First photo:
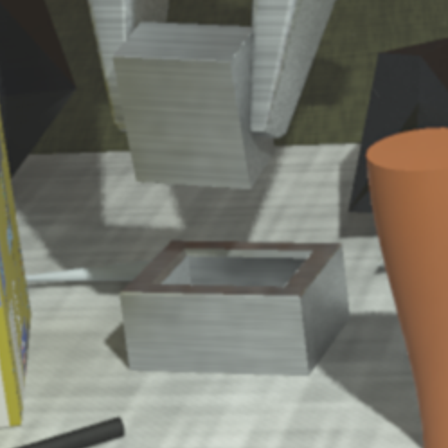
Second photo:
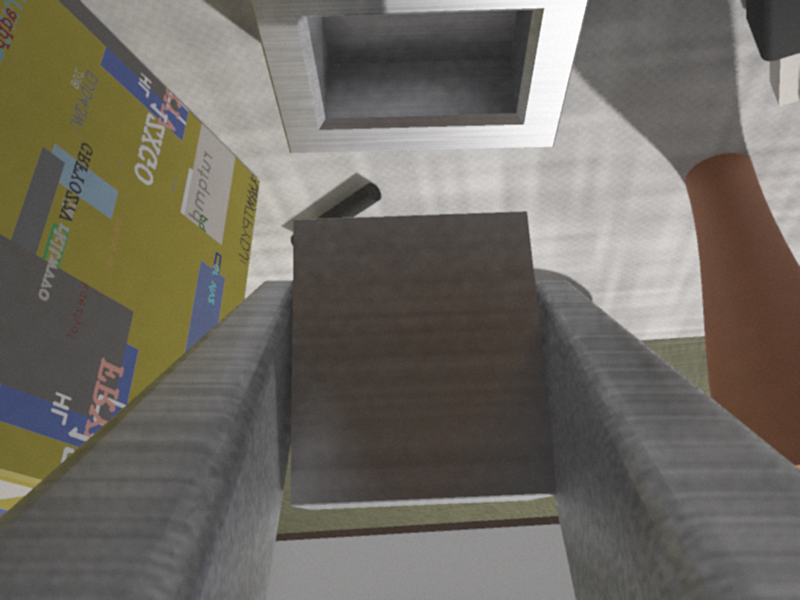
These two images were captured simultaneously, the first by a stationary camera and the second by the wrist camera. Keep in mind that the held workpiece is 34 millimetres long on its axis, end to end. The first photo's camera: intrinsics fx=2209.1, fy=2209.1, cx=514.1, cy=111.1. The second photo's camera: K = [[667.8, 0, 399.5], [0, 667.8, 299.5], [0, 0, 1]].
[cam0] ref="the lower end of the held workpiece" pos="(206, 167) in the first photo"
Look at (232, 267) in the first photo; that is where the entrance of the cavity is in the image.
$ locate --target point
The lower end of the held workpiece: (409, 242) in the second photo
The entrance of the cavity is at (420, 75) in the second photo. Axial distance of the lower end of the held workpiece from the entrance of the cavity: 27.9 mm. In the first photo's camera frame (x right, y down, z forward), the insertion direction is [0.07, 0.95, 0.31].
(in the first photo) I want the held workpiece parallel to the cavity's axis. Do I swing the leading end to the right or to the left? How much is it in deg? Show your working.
Leading end at (206, 167)
30 mm back along its center line: (187, 57)
If it were straight, that would be at (191, 48)
The difference has a component of 5.1 px to the left
At about 4.28 px/mm, that's 5.1 / 4.28 = 1.2 mm
Its rear end leans asin(1.2 / 30) = 2° that way, so its leading end points to the right
=> Left, 2 degrees

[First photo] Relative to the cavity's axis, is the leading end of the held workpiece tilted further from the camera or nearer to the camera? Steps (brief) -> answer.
If it were straight, the held workpiece would be seen about 71° from end-on
It's seen about 60° from end-on
Its rear end leans 71 - 60 = 11° nearer to the camera, so its leading end points further from the camera
=> Further

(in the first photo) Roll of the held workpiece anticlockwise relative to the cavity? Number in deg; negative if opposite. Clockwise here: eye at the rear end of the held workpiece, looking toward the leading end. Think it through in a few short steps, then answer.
Across its leading end, its midline runs from (150, 163) to (263, 170)
Matched to the cavity, that would run from (149, 164) to (263, 169)
So it's rolled about 2° clockwise
=> -2

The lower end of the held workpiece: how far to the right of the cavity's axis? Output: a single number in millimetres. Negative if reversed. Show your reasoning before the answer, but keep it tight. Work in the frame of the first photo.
Leading end at (206, 167), cavity at (232, 267)
Gap along the axis ≈ 27.9 mm
Pushed straight in, it lands at (219, 273)
Its miss has a component of 13.8 px to the left
Scale that way ≈ 4.1 px/mm
Offset = 13.8 / 4.1 = 3.4 mm
=> -3.4

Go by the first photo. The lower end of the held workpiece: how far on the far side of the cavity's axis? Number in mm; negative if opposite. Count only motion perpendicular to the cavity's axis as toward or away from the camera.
-3.1

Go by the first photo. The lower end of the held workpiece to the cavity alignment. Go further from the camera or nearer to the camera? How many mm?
Further, 3.1 mm
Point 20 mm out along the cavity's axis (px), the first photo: (223, 191)
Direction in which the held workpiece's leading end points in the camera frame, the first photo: [0.08, 0.87, 0.49]
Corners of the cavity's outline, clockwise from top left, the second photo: (306, 23), (533, 16), (517, 119), (325, 124)
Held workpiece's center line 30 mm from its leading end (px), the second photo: (420, 466)
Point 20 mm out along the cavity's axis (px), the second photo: (422, 177)
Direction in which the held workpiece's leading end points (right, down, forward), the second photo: [-0.04, -0.95, 0.32]
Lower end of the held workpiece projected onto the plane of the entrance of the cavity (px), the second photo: (408, 95)
